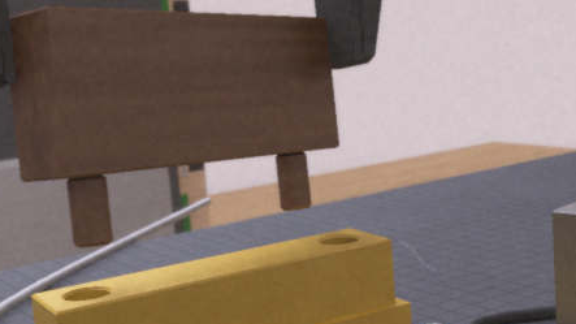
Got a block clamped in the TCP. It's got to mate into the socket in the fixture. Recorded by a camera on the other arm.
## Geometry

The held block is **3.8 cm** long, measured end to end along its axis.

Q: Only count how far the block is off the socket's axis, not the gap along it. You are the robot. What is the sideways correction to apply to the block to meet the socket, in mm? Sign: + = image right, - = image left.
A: +2 mm

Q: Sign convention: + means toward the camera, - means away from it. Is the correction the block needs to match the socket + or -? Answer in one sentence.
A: The correction is +.

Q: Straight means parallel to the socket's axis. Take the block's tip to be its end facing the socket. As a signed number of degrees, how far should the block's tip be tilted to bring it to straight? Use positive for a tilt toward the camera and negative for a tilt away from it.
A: -7°
